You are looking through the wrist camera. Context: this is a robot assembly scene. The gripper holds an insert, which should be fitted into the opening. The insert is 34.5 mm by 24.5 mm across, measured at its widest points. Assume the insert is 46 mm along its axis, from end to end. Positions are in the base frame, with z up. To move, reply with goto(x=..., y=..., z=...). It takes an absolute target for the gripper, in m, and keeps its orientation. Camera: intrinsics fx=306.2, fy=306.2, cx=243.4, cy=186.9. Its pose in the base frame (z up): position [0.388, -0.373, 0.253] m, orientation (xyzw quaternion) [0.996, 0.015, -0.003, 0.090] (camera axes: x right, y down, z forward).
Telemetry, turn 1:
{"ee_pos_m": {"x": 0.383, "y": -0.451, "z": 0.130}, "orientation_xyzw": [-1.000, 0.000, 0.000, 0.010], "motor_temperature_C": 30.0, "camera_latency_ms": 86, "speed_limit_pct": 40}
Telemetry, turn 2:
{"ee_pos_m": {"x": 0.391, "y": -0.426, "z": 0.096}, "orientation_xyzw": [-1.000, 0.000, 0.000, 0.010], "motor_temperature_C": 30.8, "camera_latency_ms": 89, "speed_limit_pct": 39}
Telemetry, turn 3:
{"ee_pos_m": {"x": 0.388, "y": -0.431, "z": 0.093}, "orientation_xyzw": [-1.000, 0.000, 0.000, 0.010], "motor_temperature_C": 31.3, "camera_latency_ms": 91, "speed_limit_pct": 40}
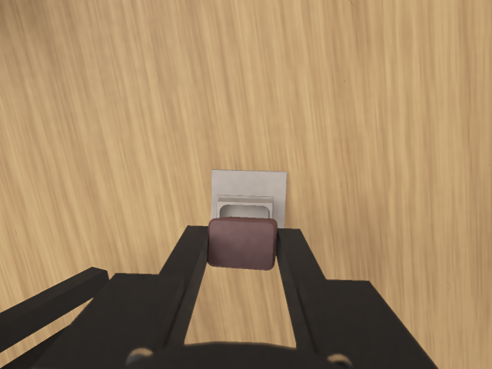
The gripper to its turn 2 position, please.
goto(x=0.391, y=-0.426, z=0.096)
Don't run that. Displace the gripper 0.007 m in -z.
goto(x=0.388, y=-0.431, z=0.086)
